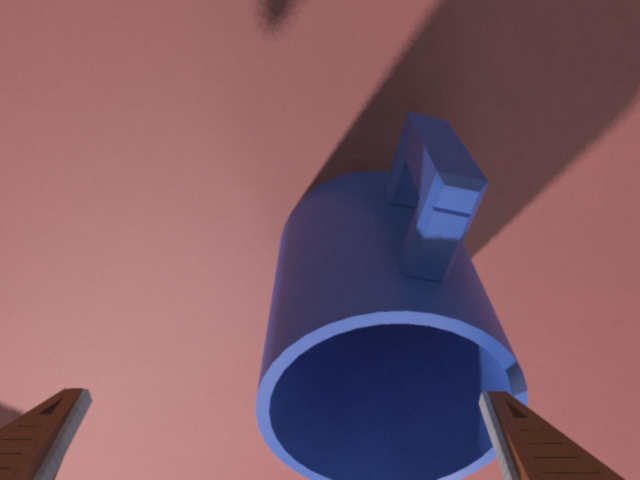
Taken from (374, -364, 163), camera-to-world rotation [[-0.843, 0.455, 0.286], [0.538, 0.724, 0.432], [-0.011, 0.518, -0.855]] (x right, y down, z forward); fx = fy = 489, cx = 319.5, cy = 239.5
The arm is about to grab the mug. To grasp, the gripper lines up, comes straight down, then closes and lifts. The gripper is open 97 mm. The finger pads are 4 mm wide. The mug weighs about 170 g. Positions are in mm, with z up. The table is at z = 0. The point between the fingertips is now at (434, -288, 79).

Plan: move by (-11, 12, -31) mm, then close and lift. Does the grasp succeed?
Yes
